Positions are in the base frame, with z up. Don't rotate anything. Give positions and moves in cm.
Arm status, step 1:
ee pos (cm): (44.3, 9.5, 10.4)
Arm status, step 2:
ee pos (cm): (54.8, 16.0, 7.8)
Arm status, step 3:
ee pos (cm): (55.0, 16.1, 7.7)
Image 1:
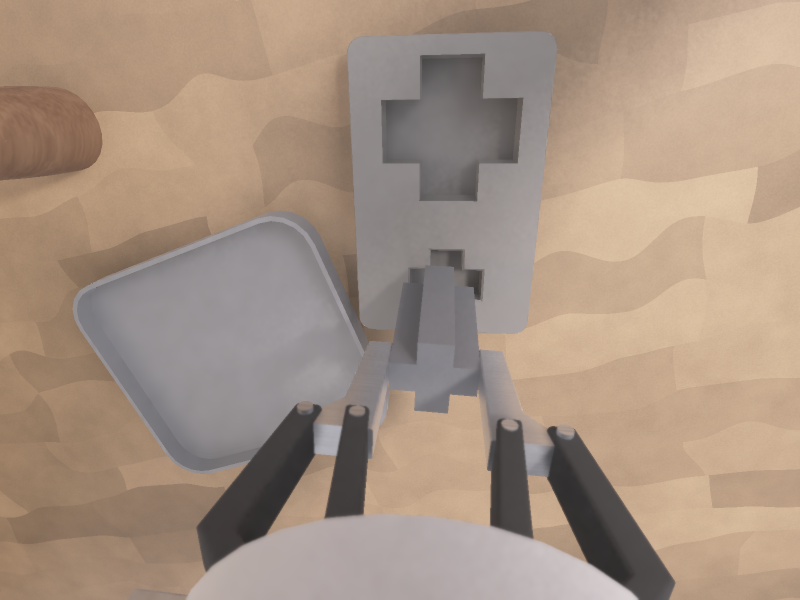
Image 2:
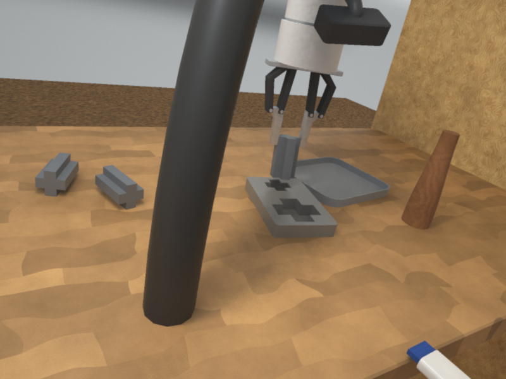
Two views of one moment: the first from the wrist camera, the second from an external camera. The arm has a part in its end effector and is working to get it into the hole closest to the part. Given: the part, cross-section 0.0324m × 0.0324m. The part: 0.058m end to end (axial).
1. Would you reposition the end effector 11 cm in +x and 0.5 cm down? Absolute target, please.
(66.0, 16.1, 7.2)
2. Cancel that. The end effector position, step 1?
(44.3, 9.5, 10.4)
